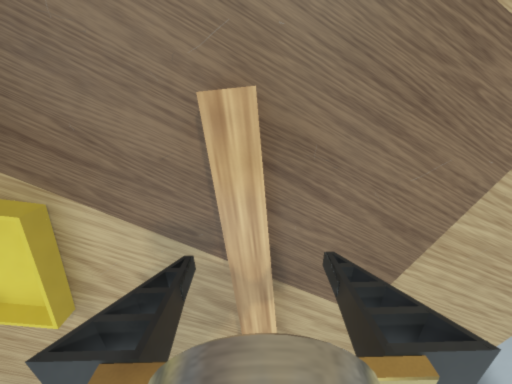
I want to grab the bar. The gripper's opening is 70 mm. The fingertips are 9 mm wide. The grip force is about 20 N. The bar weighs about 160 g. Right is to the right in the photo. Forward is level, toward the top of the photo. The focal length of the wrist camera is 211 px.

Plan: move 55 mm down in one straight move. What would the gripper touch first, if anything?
Nothing
